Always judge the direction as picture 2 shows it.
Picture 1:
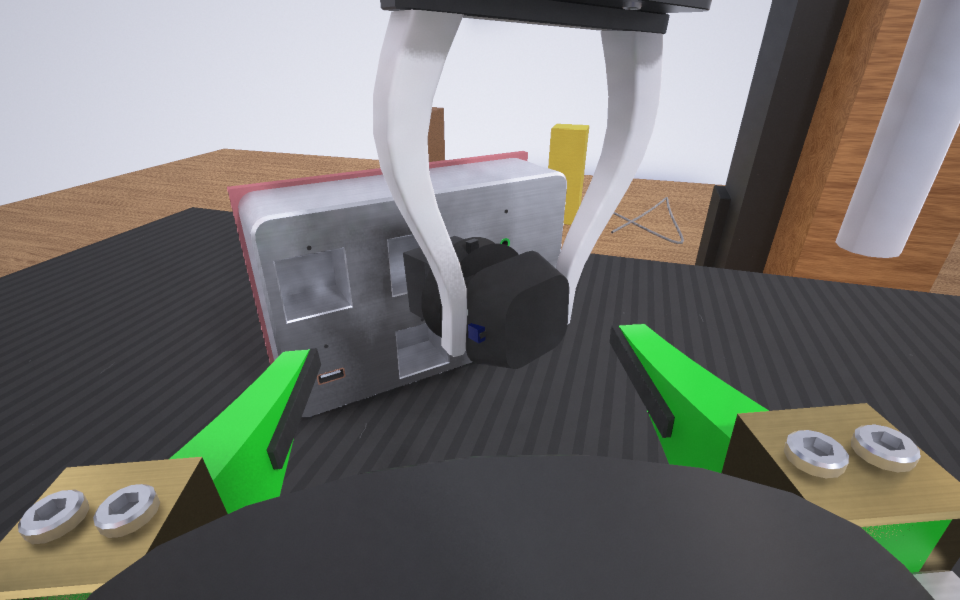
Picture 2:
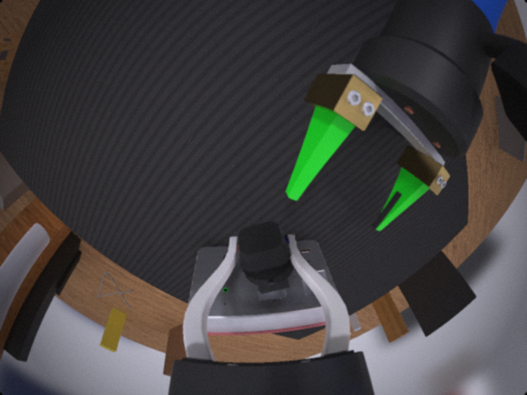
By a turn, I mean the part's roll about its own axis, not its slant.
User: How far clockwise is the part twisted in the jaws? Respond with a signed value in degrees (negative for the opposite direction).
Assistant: -5
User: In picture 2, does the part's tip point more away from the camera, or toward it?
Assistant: away
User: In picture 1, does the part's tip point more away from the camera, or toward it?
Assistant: away
